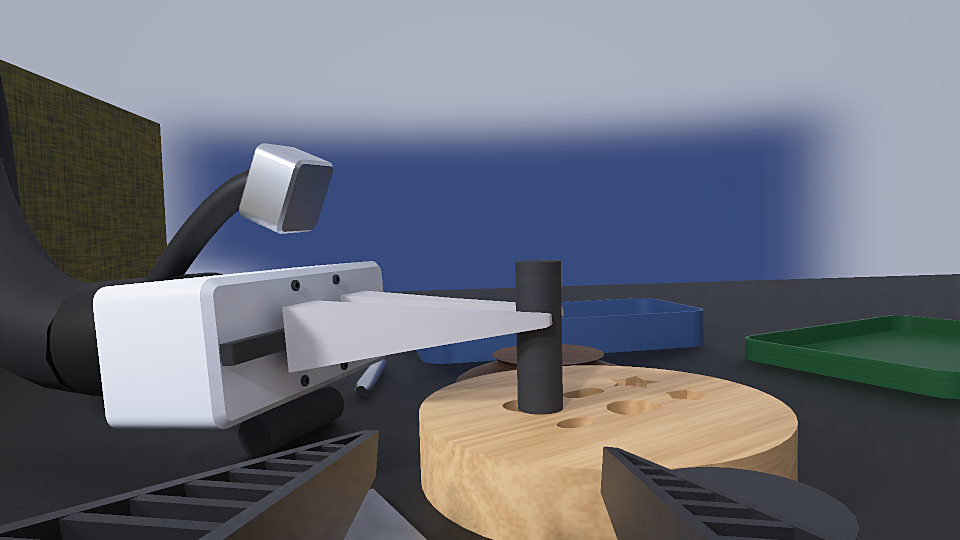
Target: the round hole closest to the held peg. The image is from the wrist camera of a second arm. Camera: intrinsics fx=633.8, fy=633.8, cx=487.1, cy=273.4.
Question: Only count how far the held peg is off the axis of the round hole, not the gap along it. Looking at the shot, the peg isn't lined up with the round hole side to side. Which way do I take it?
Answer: Left
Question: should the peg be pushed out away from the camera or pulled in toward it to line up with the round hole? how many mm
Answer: pushed out away from the camera, 5 mm
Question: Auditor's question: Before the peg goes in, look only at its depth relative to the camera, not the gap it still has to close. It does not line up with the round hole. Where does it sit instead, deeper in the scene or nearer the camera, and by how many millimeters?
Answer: Nearer the camera, 5 mm
